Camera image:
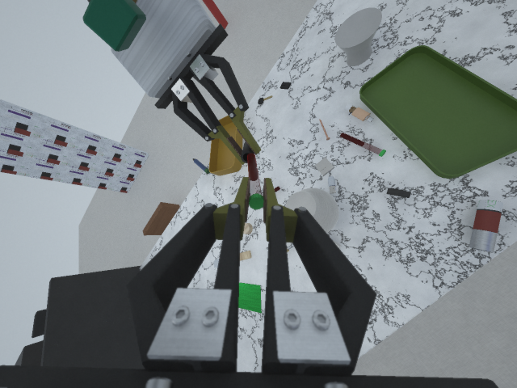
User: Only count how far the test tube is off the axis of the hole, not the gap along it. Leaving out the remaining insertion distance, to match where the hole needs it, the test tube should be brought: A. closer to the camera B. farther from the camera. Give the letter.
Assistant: B
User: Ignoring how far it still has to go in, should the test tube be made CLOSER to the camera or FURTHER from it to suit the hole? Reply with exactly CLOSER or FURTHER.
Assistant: FURTHER
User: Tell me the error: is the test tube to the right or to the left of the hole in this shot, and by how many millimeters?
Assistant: To the right, 4.8 millimeters
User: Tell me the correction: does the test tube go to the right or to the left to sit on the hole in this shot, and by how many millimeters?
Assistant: To the left, 4.8 millimeters
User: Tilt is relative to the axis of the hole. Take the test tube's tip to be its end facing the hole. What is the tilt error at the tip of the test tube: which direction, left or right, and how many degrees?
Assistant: Left, 5.6°
